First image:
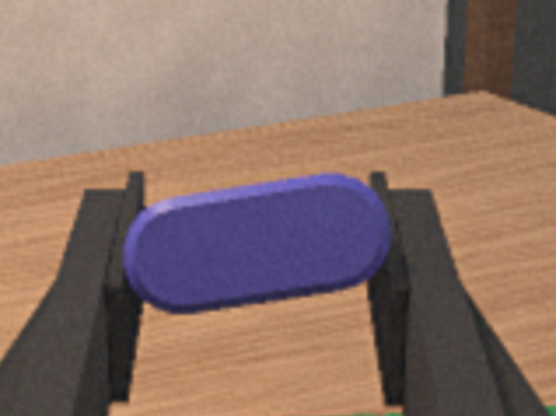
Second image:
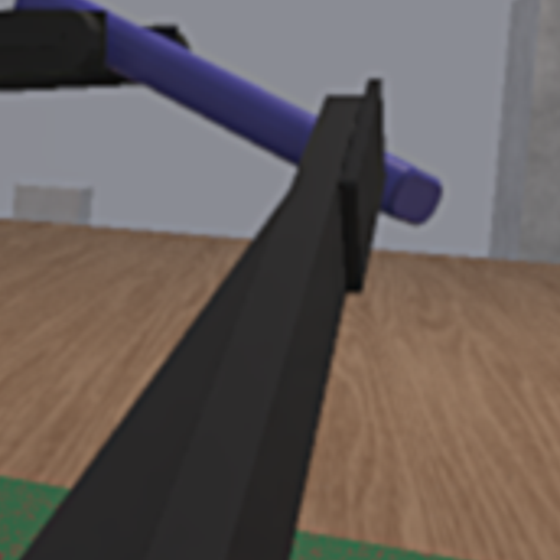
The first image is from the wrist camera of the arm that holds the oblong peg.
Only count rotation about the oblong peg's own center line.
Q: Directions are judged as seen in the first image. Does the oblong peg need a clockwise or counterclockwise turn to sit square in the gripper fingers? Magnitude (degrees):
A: 9 deg clockwise

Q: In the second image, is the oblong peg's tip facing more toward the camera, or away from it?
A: Toward

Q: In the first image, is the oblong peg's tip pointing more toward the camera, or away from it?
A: Away

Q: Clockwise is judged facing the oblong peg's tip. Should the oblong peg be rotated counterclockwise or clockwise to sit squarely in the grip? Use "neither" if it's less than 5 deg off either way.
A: Counterclockwise

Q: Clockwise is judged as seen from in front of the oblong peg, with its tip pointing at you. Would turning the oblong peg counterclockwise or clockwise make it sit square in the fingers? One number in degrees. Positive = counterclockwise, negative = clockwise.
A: 9

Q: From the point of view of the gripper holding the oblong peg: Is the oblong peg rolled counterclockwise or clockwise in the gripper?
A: Counterclockwise
